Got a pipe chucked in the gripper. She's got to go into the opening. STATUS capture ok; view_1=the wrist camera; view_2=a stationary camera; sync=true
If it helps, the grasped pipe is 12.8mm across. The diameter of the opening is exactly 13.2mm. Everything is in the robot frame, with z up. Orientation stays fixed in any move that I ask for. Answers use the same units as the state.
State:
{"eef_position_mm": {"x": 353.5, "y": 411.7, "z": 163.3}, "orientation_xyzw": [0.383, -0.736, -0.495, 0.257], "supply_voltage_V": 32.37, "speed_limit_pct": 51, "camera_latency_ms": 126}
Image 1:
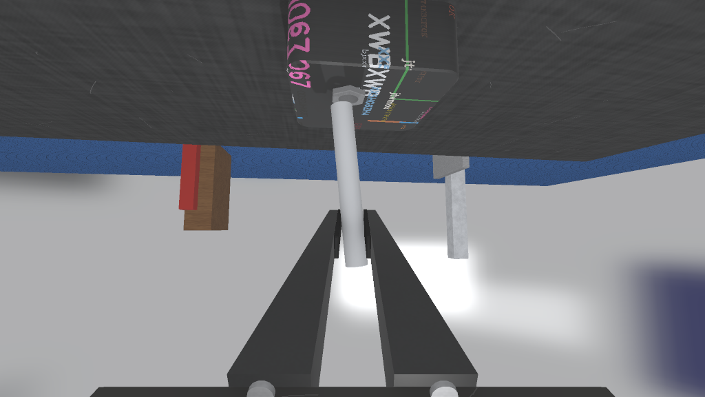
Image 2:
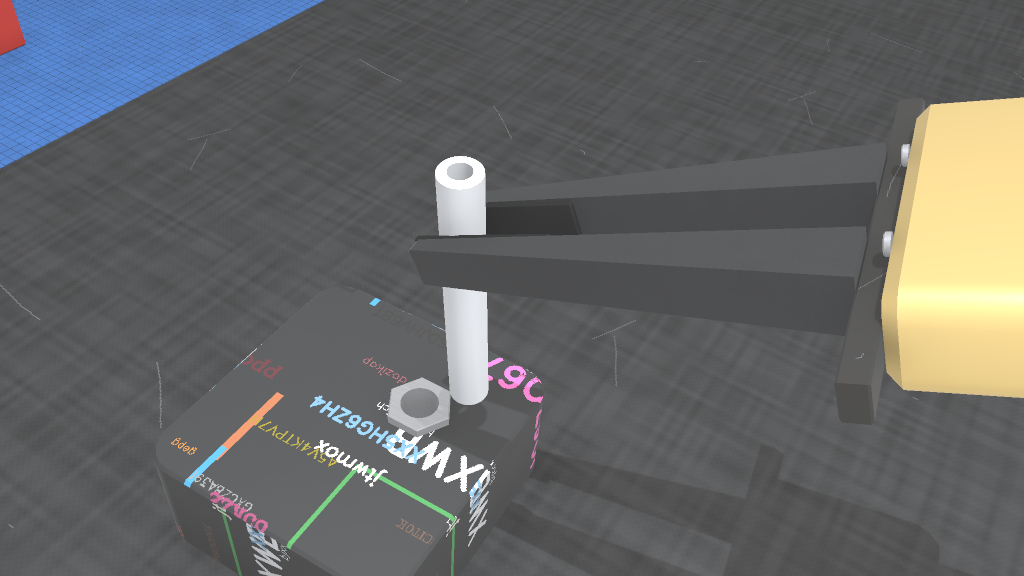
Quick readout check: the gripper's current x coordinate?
353.5 mm
